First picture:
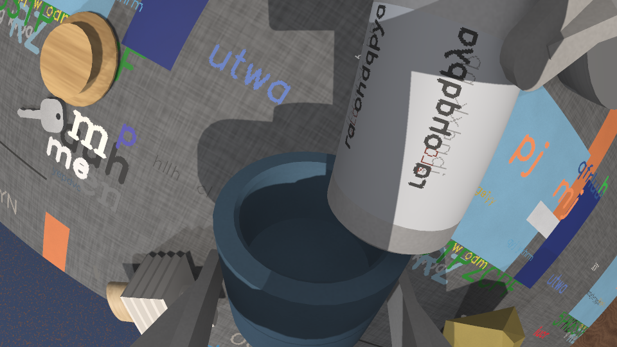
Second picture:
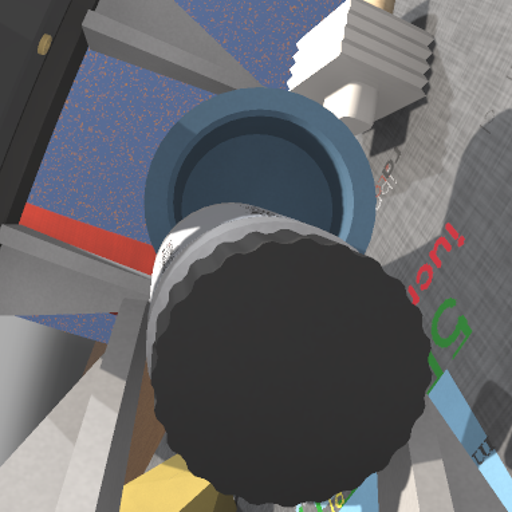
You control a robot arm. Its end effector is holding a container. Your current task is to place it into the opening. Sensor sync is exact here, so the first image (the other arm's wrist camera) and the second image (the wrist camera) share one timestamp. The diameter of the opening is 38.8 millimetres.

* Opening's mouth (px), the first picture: [316, 211]
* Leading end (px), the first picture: [389, 212]
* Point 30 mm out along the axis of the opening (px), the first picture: [334, 103]
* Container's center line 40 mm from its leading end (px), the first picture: [444, 55]
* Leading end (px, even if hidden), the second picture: [230, 279]
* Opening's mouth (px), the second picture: [260, 201]
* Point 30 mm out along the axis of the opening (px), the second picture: [267, 187]
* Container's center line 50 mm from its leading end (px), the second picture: [267, 337]
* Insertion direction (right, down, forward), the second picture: [-0.07, 0.16, 0.99]
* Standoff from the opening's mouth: 3 mm
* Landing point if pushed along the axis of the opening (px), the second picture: [230, 279]
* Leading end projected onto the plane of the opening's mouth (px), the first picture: [387, 219]
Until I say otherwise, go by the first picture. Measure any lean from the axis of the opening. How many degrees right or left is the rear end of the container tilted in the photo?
2° right.
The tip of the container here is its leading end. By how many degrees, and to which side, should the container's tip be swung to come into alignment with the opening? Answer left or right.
2 degrees, right
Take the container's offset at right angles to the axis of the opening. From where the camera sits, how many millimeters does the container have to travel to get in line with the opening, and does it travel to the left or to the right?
18 mm, to the left
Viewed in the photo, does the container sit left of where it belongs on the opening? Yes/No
No
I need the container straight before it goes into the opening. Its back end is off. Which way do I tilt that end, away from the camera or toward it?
Toward the camera.
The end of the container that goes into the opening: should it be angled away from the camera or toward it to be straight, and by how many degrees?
Away from the camera, 9°
